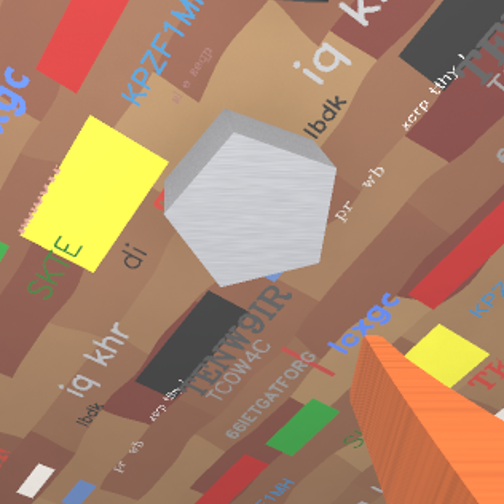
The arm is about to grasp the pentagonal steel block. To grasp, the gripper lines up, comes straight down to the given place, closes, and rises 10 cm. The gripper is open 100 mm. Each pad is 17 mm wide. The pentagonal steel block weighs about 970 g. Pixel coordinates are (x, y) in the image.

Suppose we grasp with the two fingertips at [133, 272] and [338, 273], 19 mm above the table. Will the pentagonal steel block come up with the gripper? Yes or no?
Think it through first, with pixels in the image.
Way in: clear.
The fingers overlap it by 17 mm from their tips.
They only catch its edge, so the first finger pushes it aside.
Answer: No
